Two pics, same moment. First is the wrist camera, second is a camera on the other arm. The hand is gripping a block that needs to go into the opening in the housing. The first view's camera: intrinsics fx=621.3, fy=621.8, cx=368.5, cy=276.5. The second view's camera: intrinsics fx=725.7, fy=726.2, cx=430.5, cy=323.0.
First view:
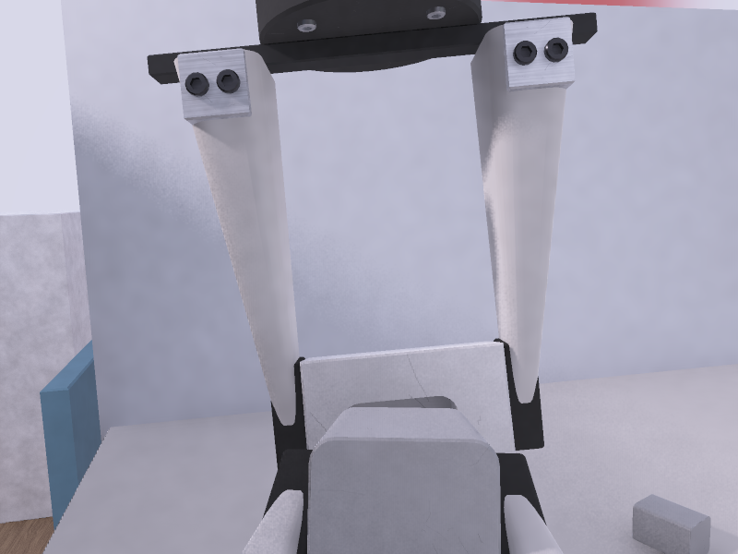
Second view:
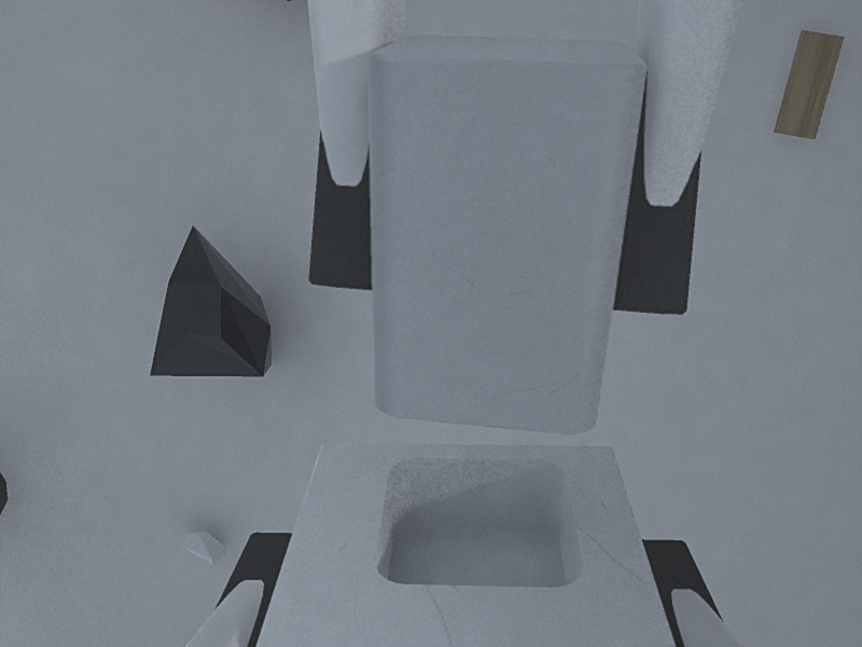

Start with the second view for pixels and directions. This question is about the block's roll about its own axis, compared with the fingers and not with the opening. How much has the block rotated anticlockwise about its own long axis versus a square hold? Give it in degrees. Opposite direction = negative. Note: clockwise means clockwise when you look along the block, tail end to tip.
0

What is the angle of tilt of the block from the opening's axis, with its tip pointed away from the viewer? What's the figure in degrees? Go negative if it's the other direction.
1

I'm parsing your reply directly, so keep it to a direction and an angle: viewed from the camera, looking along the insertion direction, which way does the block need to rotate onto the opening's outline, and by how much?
counterclockwise 6°

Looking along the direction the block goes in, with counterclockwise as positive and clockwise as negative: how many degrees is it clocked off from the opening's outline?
-6°

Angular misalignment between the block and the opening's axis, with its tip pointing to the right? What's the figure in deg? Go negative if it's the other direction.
-2

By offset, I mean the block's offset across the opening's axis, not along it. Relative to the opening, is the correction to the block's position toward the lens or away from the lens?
Away from the lens
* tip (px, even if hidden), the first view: x=402, y=474
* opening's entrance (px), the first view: x=404, y=459
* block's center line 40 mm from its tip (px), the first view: x=403, y=527
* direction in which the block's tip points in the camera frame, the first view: [0.05, 0.10, 0.99]
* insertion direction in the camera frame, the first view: [0.01, 0.08, 1.00]
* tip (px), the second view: x=489, y=371
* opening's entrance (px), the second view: x=477, y=514
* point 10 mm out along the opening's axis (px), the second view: x=478, y=465
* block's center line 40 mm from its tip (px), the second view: x=507, y=91
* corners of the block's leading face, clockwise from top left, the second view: x=410, y=321, x=585, y=335, x=595, y=437, x=372, y=415
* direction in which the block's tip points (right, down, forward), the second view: [-0.02, 0.90, 0.44]
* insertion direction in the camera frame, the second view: [0.02, 0.91, 0.42]
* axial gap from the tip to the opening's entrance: 28.7 mm
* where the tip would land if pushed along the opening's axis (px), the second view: x=486, y=524
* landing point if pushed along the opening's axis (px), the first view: x=397, y=450

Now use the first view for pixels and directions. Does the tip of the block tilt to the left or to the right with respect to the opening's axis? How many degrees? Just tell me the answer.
right, 2°

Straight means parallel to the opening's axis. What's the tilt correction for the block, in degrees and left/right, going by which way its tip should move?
2° left
